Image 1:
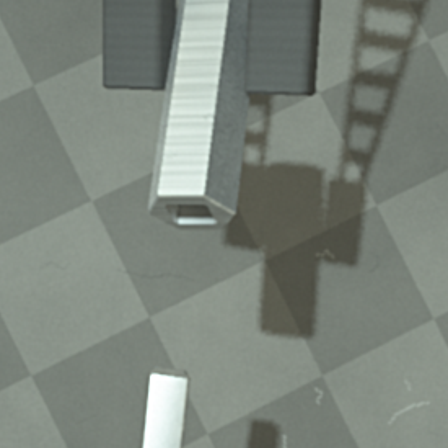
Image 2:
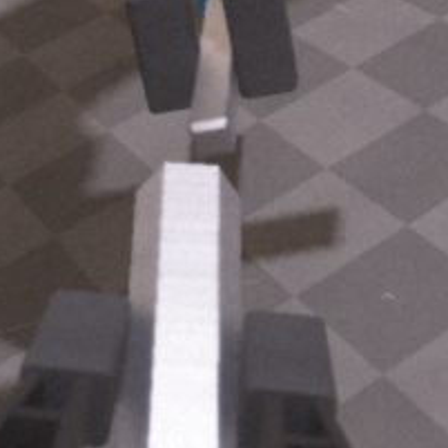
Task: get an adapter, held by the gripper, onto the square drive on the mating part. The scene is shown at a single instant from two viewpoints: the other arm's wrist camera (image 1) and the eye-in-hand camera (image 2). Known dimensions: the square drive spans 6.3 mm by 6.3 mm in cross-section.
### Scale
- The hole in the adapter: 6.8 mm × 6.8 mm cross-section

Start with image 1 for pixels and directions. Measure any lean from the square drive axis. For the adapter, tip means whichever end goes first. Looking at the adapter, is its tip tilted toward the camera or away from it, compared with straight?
toward
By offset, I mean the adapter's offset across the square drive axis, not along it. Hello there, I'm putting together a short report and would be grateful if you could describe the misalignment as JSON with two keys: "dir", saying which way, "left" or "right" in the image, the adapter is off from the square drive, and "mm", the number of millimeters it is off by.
{"dir": "right", "mm": 0.6}
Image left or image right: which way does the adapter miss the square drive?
Image right
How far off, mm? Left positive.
-0.6 mm
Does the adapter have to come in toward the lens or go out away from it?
out
